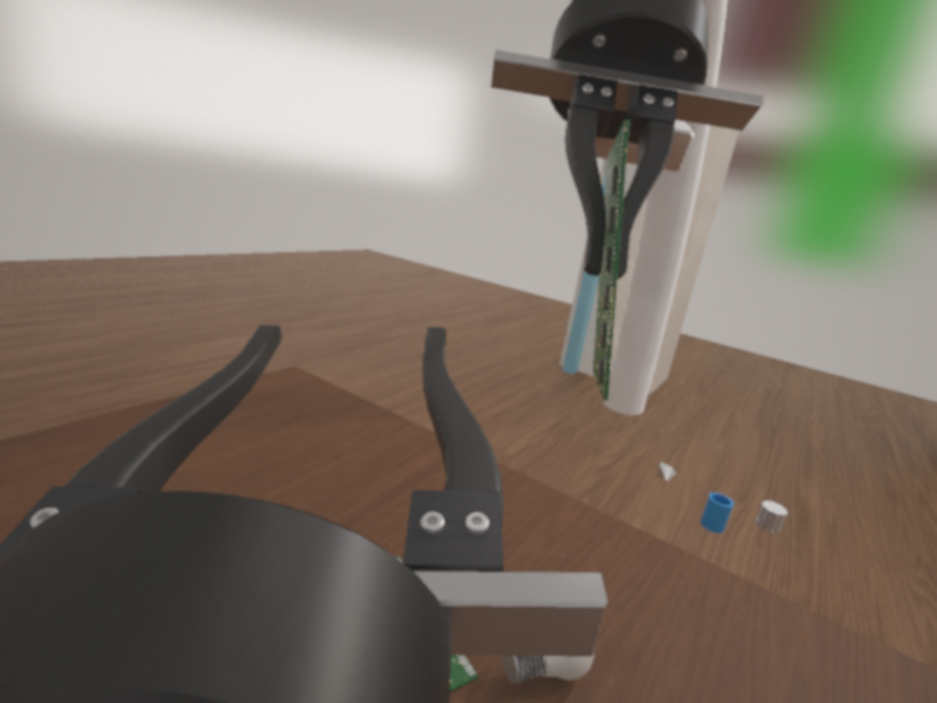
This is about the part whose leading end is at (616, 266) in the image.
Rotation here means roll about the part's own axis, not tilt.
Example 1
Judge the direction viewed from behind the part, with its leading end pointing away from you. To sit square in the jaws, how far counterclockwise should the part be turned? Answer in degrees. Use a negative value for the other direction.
8
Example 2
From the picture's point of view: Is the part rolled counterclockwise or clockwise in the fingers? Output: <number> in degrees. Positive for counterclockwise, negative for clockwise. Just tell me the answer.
8
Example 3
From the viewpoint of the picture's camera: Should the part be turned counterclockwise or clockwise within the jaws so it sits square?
clockwise
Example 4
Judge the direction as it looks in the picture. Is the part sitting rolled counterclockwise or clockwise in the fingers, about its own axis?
counterclockwise
